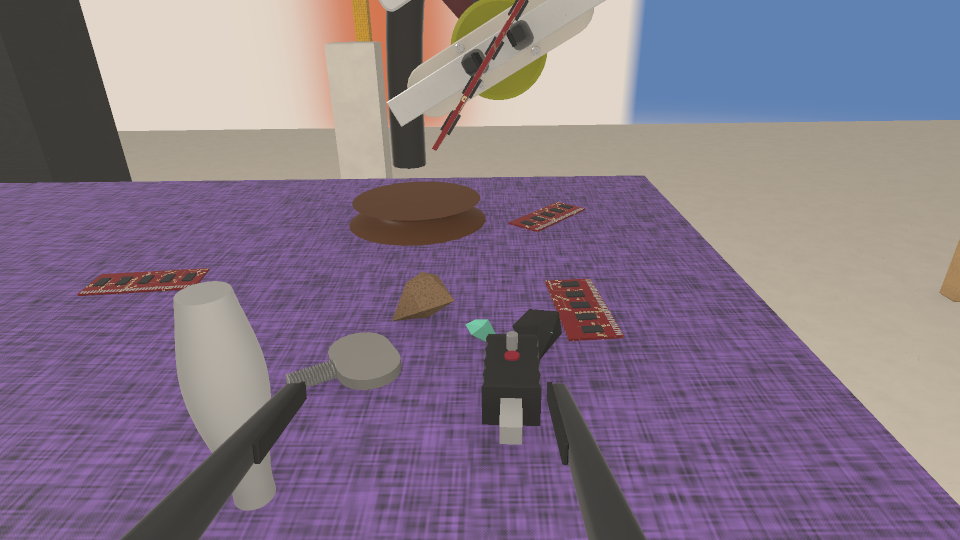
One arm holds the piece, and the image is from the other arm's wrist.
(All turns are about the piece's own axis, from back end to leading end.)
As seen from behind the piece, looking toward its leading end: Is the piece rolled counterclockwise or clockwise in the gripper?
clockwise
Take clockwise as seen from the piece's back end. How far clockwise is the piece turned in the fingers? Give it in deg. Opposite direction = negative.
28
